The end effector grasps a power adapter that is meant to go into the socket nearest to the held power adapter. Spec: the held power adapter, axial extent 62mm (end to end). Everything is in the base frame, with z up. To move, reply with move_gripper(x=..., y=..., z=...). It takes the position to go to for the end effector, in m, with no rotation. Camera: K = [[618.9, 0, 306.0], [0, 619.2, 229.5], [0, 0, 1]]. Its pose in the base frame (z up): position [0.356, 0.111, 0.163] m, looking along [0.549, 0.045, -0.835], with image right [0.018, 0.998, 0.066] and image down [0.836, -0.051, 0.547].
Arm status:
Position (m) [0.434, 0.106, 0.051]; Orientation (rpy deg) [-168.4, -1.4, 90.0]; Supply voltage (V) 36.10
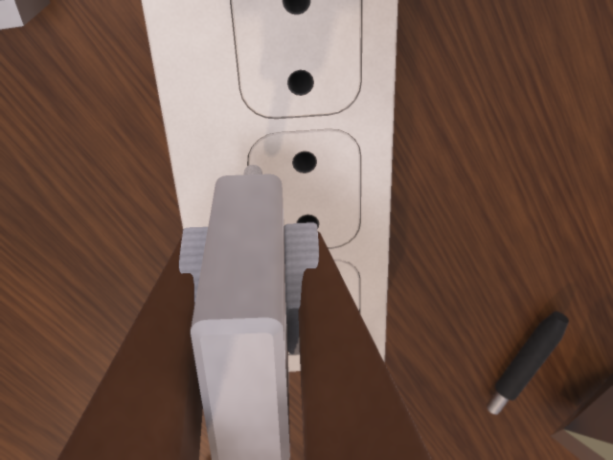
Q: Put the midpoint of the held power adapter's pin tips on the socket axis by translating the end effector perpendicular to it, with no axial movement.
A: move_gripper(x=0.438, y=0.119, z=0.051)
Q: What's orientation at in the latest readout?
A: [-168.4, -1.4, 90.0]
